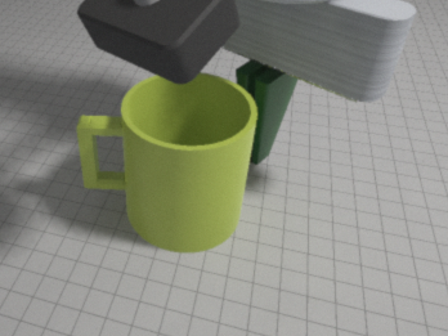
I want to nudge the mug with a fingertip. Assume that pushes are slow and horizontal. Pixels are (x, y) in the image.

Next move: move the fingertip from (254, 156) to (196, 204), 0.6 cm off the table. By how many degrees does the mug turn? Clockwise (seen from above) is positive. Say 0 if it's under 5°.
11
